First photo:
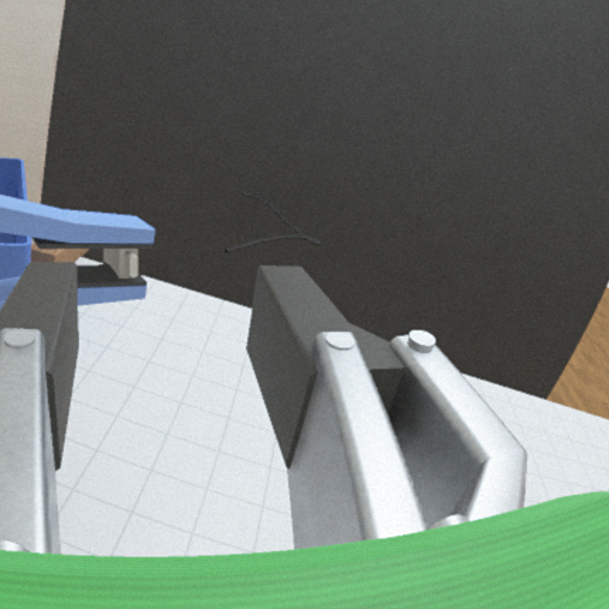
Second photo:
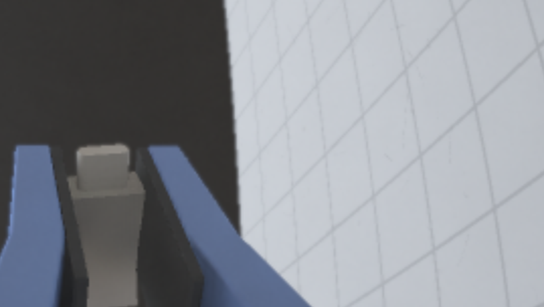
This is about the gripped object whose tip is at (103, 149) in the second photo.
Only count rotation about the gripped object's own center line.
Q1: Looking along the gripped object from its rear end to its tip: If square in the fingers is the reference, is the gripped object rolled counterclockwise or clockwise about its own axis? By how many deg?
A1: clockwise, 7 deg
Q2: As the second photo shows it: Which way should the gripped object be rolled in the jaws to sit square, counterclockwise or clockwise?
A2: clockwise
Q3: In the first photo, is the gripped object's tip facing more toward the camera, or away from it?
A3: toward
